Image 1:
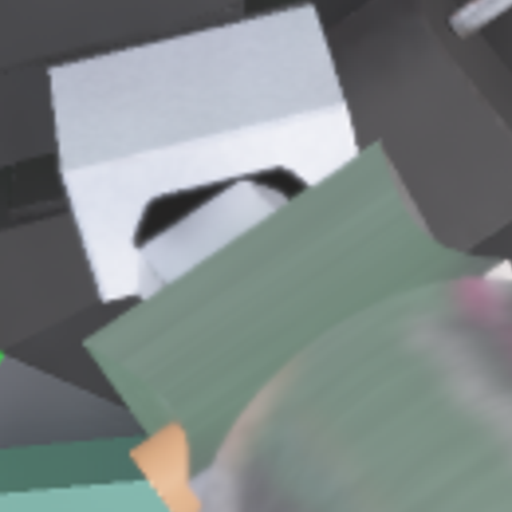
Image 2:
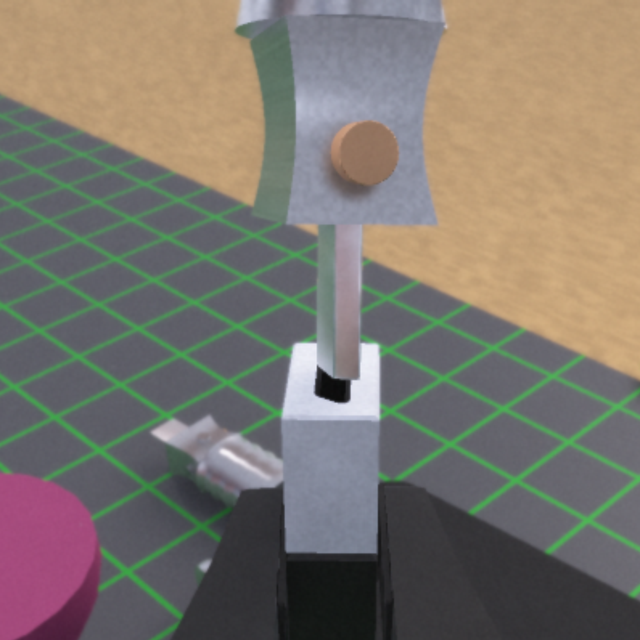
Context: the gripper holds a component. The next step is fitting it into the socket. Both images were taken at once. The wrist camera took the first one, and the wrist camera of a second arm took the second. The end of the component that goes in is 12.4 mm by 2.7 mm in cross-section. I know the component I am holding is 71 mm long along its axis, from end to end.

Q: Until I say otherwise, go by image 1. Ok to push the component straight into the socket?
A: No. Swing the component's rear end 15 degrees to the left, pivoting on its tip. Turn it 15 degrees clockwise, as seen from its rear end. Shift the component 2.0 mm to the right. Then push it straight in.
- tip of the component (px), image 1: (199, 227)
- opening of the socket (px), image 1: (223, 205)
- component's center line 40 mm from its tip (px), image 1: (429, 489)
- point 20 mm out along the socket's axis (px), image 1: (254, 344)
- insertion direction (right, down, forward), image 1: [-0.22, -0.56, 0.80]
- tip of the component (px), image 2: (335, 371)
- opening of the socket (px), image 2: (333, 376)
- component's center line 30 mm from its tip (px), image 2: (339, 96)
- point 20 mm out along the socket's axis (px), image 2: (332, 209)
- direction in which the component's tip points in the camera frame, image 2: [-0.01, 0.97, 0.26]
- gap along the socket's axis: 1.7 mm
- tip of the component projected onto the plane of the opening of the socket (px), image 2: (336, 384)
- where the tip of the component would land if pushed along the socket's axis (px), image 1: (197, 217)
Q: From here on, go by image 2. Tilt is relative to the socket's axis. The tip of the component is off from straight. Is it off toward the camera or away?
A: toward
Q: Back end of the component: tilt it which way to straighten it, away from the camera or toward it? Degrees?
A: Toward the camera, 15°
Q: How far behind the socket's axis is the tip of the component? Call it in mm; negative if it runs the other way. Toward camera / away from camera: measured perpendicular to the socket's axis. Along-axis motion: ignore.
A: -2.0
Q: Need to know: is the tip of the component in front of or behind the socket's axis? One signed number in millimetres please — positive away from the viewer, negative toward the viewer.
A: -2.0
